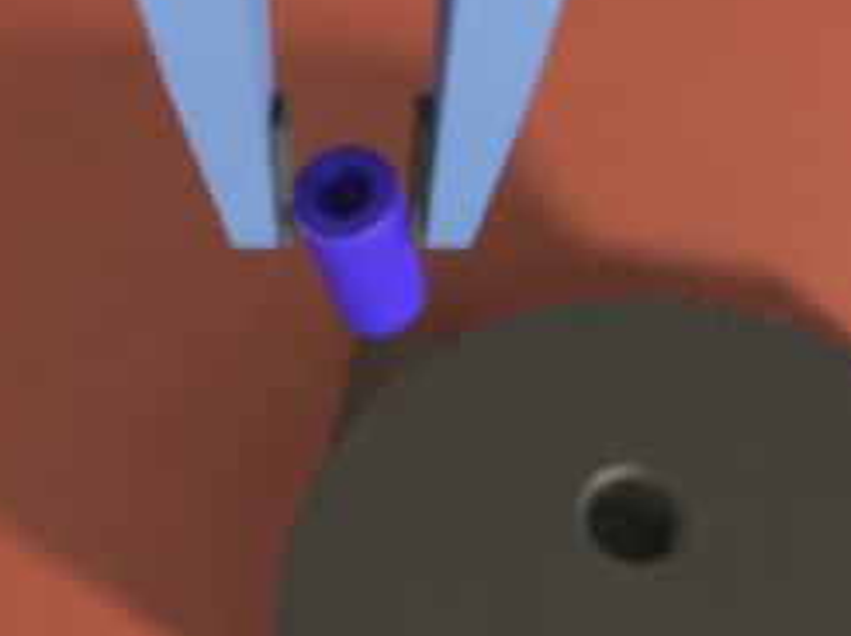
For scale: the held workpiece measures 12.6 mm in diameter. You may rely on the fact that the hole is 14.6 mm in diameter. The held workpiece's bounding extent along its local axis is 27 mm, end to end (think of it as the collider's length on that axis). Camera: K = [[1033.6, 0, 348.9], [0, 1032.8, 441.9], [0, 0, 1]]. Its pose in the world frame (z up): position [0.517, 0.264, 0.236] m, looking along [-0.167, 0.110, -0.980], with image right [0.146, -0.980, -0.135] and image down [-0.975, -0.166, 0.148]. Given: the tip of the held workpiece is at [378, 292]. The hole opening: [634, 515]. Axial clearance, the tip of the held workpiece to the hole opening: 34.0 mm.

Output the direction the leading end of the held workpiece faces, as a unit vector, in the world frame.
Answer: [-0.41, -0.12, -0.90]

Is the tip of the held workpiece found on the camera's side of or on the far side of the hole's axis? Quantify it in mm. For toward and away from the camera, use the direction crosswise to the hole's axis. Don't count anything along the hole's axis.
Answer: far side, 6.6 mm

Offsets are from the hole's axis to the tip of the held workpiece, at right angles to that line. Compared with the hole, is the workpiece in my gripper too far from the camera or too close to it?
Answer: It's too far from the camera.

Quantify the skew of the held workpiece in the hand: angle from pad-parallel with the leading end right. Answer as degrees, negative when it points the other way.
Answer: 10

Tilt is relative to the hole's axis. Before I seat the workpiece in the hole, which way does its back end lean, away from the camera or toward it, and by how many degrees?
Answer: Toward the camera, by 13 degrees.

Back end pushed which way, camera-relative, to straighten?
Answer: Away from the camera.

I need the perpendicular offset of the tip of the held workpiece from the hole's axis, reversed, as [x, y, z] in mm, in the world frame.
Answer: [-7.9, -42.8, 6.1]

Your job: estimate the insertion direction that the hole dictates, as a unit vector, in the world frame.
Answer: [-0.61, 0.00, -0.79]

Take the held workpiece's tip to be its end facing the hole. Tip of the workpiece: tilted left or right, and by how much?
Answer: Right by 6°

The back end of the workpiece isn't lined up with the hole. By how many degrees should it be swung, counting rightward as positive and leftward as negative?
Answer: +6°

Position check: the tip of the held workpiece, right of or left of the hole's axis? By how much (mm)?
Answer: left, 43.5 mm

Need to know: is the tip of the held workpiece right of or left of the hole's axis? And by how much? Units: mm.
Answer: left, 43.5 mm
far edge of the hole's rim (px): [641, 475]
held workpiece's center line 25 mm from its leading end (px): [345, 199]
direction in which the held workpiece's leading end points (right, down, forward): [0.17, 0.29, 0.94]
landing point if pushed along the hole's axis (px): [377, 416]
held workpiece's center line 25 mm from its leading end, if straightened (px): [379, 161]
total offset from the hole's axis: 44.0 mm
